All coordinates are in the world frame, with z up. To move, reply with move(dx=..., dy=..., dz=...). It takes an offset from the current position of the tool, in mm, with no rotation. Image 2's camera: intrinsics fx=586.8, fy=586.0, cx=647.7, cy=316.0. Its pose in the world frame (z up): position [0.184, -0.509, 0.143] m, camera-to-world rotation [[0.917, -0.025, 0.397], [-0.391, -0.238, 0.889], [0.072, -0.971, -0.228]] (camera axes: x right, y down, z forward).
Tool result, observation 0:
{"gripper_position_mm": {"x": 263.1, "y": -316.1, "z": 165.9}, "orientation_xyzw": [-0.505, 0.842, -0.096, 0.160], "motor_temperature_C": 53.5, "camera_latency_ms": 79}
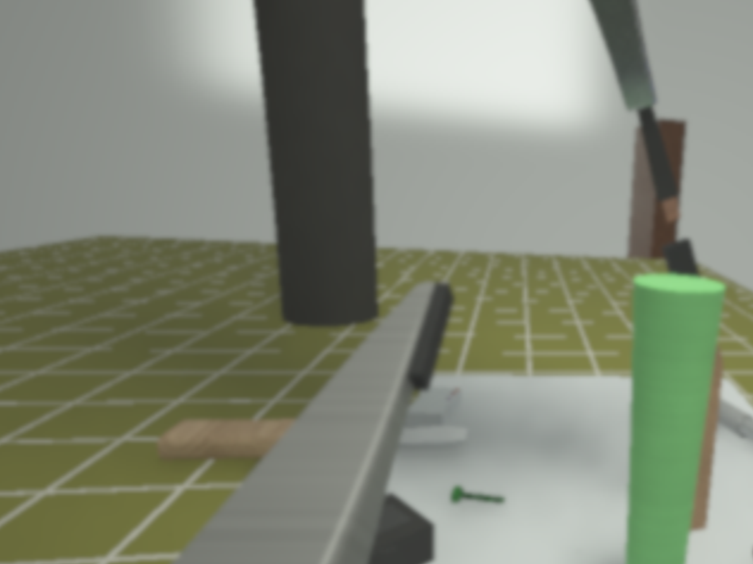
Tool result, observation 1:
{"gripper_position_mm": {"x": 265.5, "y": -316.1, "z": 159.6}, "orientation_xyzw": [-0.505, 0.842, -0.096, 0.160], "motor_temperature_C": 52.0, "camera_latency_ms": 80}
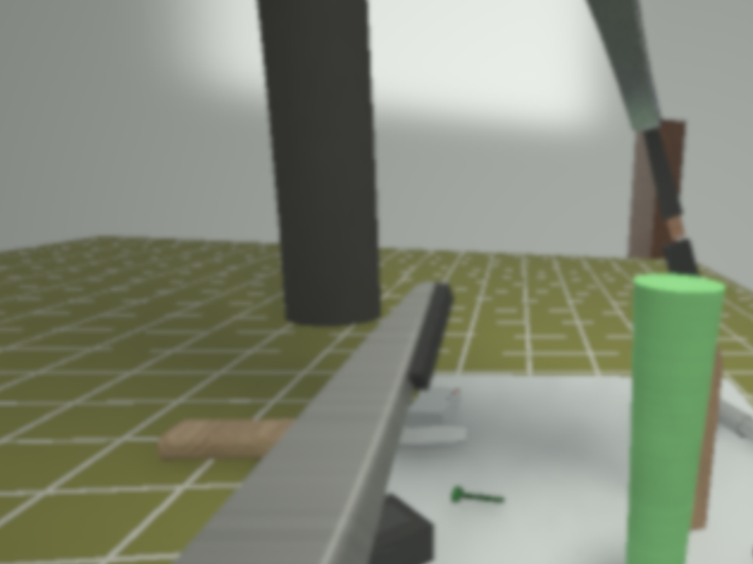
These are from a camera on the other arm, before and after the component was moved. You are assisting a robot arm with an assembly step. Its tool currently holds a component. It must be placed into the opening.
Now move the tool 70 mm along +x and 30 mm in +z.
move(dx=70.0, dy=0.0, dz=30.0)
